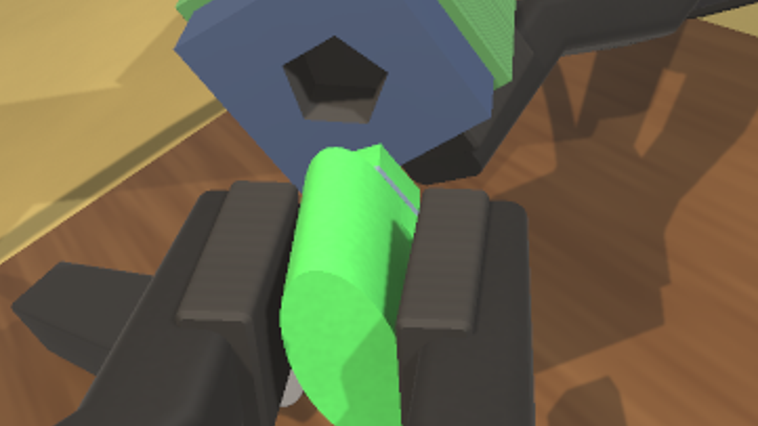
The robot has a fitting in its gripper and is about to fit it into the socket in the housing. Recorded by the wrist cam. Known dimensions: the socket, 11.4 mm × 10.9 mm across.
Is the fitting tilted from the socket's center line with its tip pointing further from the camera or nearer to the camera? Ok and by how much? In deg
further, 6 degrees
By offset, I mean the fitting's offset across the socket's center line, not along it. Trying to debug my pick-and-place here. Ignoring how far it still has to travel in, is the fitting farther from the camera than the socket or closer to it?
Farther
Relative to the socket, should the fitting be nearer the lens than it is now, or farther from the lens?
Nearer
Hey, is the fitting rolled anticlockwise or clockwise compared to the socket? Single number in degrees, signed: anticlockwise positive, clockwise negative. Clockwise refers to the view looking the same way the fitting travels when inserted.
-16
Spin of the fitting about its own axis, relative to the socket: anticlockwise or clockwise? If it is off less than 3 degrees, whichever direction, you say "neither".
clockwise
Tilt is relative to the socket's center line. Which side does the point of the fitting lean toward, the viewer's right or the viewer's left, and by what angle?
The viewer's left, 3°
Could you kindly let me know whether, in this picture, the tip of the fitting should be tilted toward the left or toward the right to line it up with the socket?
The tip should be tilted toward the right.
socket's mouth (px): (335, 84)
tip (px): (364, 187)
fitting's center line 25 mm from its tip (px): (350, 330)
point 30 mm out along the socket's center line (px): (287, 252)
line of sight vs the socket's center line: 31 degrees
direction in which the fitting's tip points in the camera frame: [-0.10, -0.47, 0.88]
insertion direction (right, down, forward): [-0.03, -0.54, 0.84]
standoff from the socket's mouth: 10.4 mm
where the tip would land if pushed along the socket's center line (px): (376, 135)
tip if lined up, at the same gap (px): (321, 134)
